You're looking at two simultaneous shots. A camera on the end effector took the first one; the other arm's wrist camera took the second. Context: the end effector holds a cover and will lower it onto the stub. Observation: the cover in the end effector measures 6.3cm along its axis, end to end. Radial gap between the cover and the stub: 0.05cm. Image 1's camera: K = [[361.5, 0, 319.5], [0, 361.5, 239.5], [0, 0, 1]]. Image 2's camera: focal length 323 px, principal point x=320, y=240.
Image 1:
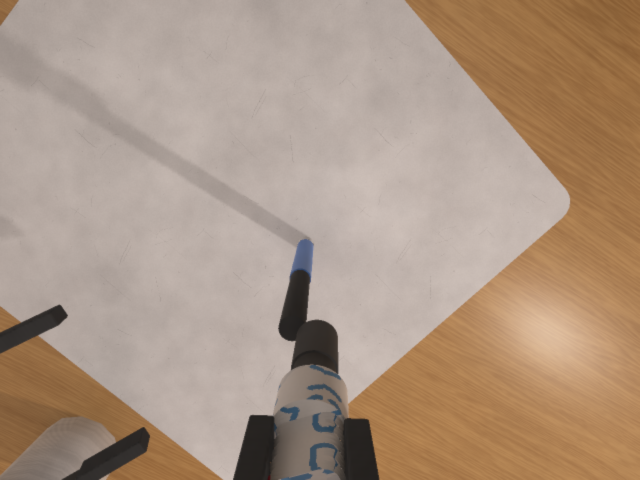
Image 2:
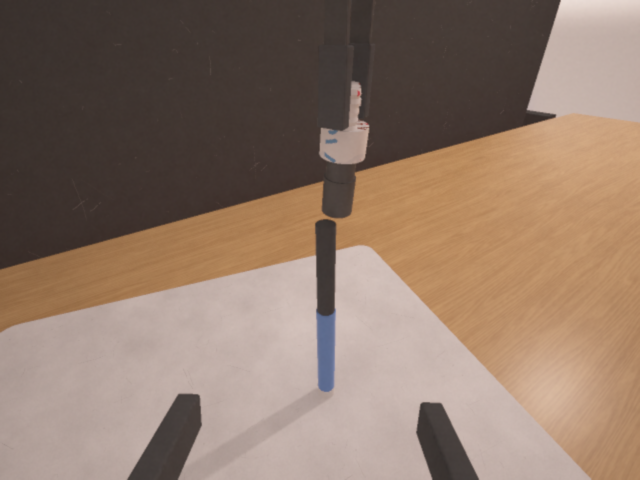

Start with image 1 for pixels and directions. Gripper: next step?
Tilt the cover's back end 5° towards the camera, pivoting on its leading end. Move the cover 10 mm left and 1 mm towards the camera. Then slide it straight on.
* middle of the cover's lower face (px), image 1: x=317, y=337
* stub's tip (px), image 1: x=292, y=328
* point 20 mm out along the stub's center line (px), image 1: x=287, y=354
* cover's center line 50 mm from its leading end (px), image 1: x=308, y=442
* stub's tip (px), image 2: x=325, y=224
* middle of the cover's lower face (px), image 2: x=336, y=210
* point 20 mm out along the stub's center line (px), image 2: x=325, y=188
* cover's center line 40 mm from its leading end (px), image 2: x=343, y=137
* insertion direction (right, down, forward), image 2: [0.01, 0.85, 0.53]
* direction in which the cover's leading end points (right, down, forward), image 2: [-0.06, 0.80, 0.59]
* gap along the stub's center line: 4 mm
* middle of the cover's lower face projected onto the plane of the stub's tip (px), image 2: x=336, y=216
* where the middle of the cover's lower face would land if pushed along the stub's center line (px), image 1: x=317, y=333
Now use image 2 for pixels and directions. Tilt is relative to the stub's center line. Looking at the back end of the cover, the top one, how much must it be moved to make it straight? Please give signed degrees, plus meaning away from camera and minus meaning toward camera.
+4°
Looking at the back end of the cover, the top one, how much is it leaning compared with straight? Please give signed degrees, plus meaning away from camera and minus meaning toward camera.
-4°
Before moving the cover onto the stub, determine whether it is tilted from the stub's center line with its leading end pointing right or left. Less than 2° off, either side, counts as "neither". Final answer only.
left
